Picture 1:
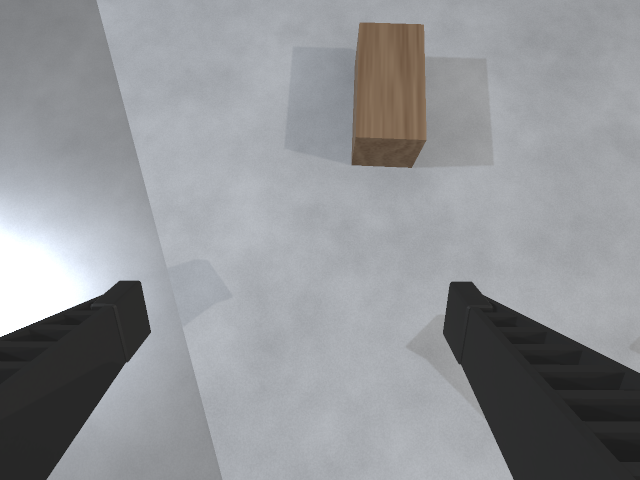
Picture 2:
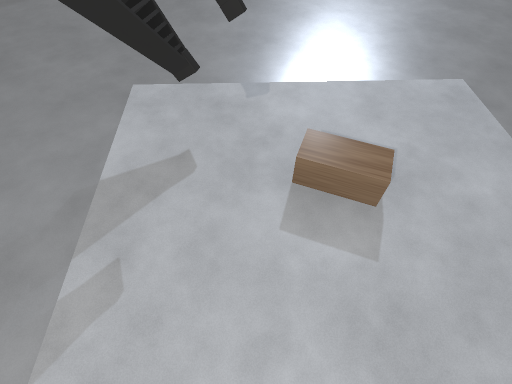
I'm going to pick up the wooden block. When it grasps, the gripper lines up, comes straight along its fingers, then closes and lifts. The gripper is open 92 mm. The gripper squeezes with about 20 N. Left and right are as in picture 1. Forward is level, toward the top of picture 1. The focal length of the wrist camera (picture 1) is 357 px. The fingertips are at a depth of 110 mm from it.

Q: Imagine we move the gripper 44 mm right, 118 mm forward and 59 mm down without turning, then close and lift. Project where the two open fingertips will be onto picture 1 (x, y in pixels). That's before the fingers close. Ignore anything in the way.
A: (303, 96) and (471, 95)

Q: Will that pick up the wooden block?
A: Yes

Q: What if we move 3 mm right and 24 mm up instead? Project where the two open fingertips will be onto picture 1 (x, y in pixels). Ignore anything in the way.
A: (110, 300) and (490, 302)
